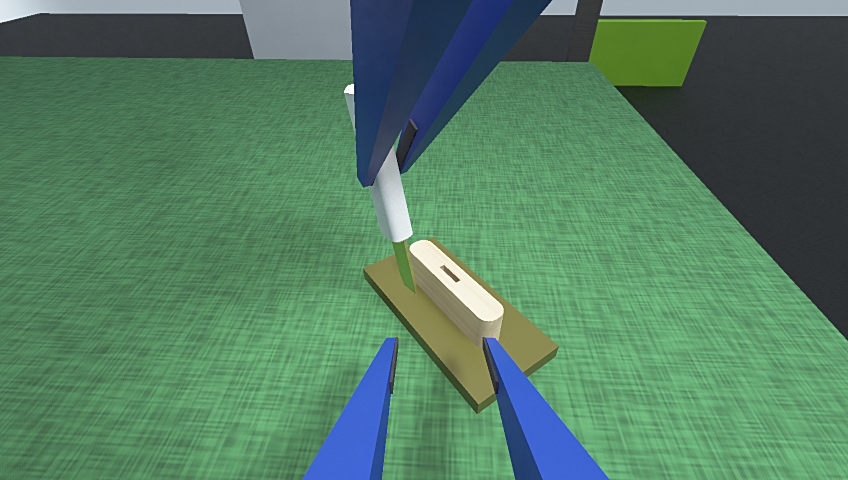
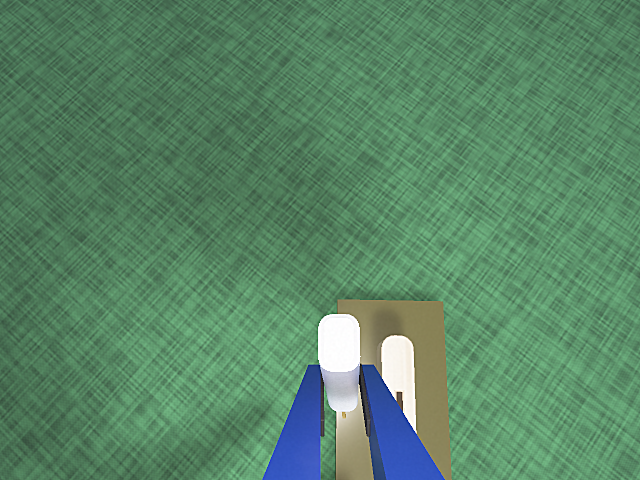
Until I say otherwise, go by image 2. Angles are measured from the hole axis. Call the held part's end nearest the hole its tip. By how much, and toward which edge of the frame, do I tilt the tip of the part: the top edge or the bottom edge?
11° toward the top edge
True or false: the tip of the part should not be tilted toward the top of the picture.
False
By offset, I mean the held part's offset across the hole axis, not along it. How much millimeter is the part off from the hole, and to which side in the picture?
29.5 mm to the left
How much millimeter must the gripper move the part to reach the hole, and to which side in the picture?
29.5 mm to the right
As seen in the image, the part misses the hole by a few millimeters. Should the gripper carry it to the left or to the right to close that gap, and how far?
To the right, 29.5 mm
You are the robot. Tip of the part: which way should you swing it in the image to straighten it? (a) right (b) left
b
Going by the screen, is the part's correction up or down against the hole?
The correction is down on the screen.
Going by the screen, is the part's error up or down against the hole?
The error is up on the screen.
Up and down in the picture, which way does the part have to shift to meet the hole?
Down
